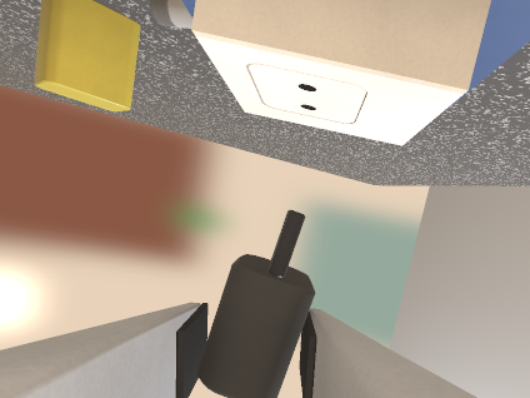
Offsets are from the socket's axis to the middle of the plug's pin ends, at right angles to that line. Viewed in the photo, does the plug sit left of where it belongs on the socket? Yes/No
No
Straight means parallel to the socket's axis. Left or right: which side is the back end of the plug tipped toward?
Left
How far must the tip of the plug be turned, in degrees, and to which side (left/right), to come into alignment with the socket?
8 degrees, left
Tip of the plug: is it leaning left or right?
Right.
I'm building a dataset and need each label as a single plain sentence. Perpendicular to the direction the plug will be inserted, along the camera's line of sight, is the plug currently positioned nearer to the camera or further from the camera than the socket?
It is positioned nearer to the camera.
